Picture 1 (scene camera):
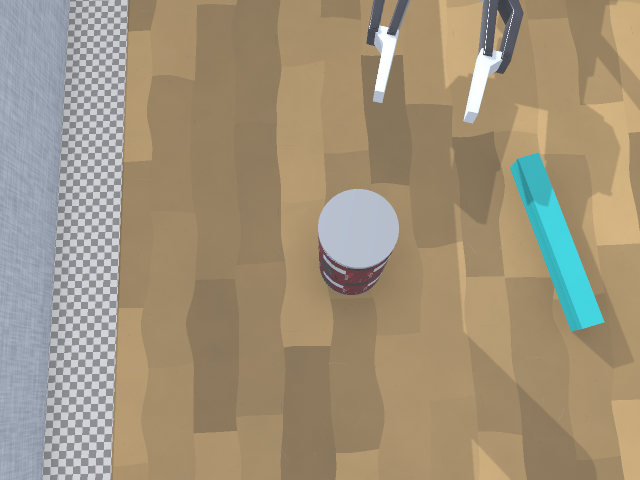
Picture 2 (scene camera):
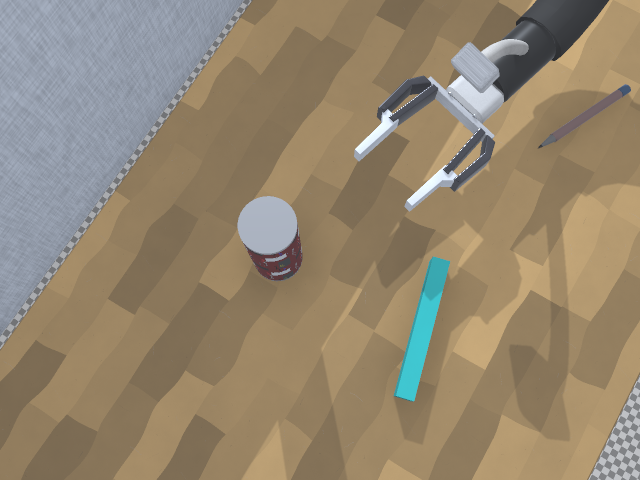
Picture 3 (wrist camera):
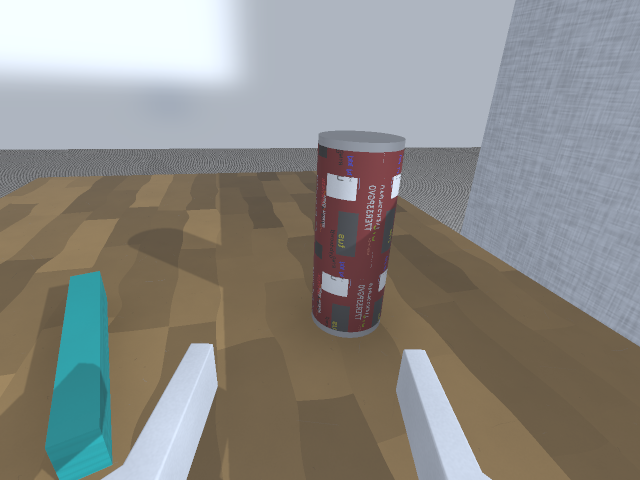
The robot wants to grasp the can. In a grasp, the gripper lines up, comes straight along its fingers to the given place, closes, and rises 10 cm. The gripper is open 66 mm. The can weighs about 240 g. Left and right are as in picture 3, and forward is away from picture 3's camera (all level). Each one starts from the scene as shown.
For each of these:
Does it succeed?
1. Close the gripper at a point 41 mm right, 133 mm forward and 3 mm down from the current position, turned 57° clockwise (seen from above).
Yes.
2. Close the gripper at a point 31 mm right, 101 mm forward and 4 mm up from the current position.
No.
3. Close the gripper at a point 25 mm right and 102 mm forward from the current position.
No.
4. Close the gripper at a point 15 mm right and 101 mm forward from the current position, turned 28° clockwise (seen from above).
No.
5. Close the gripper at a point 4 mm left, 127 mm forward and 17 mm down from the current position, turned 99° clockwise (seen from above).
No.
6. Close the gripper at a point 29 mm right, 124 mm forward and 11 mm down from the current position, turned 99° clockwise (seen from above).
Yes.
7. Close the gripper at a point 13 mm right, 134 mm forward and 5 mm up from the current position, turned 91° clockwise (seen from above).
No.
